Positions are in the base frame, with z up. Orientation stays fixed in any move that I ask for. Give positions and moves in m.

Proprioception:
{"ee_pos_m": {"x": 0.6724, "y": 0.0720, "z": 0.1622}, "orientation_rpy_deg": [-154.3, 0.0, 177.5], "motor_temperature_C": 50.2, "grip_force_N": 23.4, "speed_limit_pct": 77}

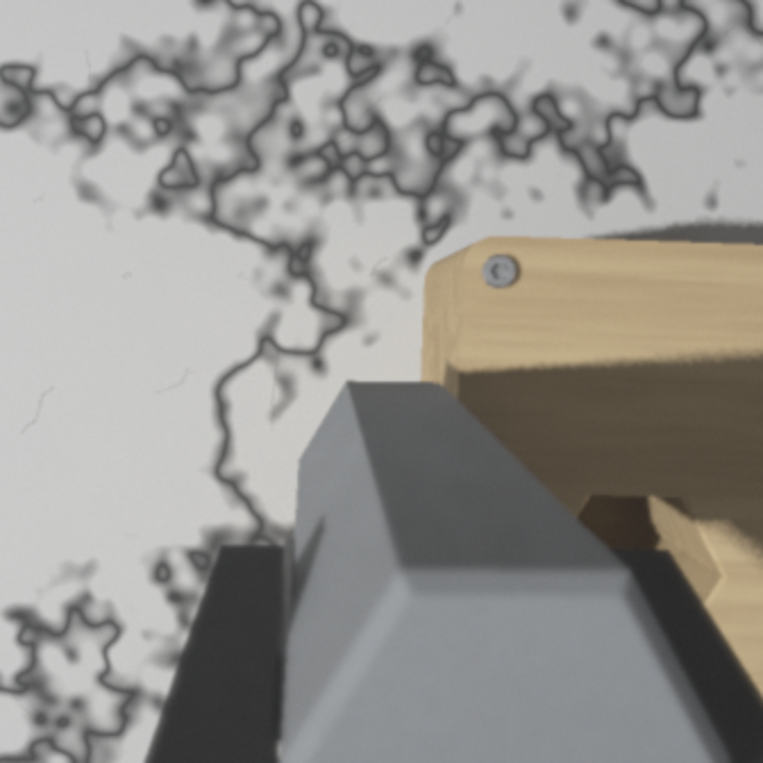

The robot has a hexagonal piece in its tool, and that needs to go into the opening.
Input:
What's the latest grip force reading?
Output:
23.4 N
